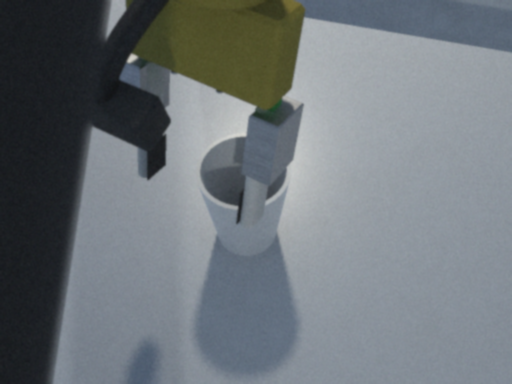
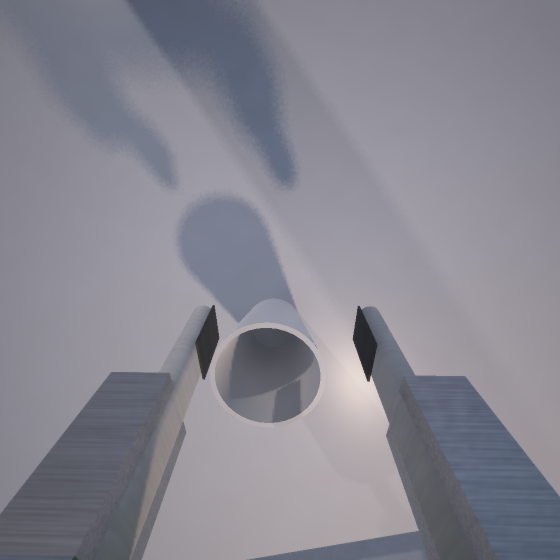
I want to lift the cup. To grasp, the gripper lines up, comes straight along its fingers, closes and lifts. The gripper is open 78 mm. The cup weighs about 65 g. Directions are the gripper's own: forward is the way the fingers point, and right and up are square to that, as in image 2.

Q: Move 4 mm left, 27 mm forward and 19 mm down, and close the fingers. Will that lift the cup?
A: No.

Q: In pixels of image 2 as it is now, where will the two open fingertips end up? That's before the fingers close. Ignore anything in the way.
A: (224, 321) and (336, 322)

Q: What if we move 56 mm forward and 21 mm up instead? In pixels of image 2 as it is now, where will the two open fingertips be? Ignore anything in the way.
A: (232, 251) and (340, 251)

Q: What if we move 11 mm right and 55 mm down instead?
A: (243, 389) and (361, 390)

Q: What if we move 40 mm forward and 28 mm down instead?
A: (234, 319) and (337, 320)

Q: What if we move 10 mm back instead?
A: (213, 332) and (359, 333)

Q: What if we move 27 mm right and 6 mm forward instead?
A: (265, 315) and (398, 316)

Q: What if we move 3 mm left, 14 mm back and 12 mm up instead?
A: (200, 319) and (358, 320)

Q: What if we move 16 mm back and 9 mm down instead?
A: (211, 354) and (360, 356)

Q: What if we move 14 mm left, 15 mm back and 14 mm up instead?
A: (179, 317) and (337, 318)
